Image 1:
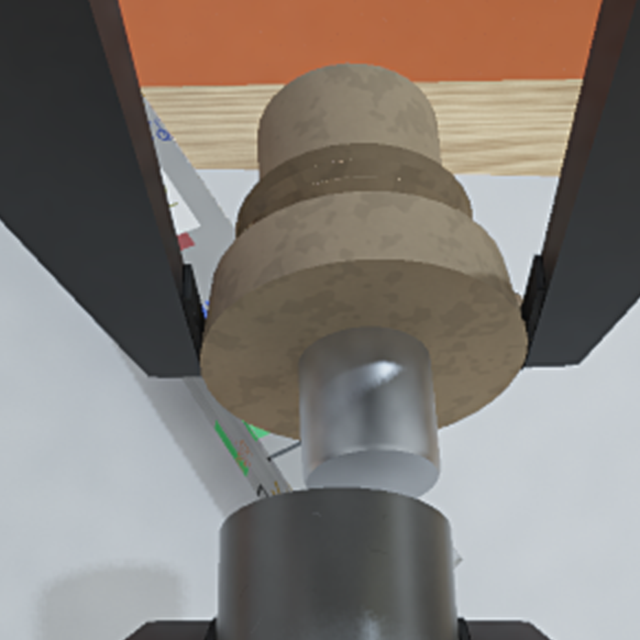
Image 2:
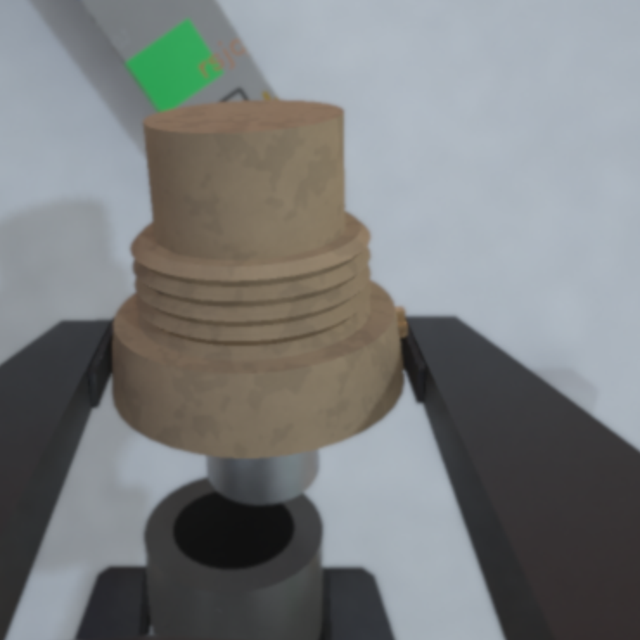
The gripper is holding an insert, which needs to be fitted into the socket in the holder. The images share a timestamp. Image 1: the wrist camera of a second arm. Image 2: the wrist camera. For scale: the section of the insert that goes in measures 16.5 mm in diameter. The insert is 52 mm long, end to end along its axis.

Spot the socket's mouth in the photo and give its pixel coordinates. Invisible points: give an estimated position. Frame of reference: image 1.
[335, 537]
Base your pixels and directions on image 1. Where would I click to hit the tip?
[372, 481]
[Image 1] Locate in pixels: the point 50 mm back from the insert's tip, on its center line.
[348, 150]
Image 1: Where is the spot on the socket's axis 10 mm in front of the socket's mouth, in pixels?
[333, 459]
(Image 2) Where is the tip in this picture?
[263, 470]
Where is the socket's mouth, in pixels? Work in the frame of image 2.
[233, 526]
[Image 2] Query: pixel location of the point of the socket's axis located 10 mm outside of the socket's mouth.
[231, 468]
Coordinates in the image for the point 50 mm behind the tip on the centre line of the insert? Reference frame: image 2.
[244, 130]
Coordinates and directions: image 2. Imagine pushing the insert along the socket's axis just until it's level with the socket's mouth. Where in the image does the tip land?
[264, 516]
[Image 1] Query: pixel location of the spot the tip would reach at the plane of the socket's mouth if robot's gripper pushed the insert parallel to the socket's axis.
[374, 544]
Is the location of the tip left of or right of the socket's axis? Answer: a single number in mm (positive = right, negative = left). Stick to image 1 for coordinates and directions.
4.5
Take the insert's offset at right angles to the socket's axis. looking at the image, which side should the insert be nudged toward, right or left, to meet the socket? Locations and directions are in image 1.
left
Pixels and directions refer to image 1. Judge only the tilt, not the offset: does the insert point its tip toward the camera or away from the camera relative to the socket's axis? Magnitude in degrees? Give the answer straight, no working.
0°
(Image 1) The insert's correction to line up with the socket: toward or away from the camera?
Toward
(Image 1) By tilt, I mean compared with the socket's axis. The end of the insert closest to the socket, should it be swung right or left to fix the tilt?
It should be swung left.
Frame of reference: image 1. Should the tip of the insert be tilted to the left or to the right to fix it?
The tip should be tilted to the left.
